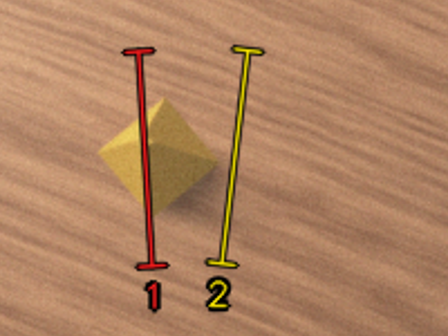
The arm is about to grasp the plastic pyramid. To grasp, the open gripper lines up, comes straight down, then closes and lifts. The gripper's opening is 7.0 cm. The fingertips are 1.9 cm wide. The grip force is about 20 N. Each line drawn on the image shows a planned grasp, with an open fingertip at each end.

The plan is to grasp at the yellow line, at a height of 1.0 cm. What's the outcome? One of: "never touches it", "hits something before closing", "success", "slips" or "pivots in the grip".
never touches it
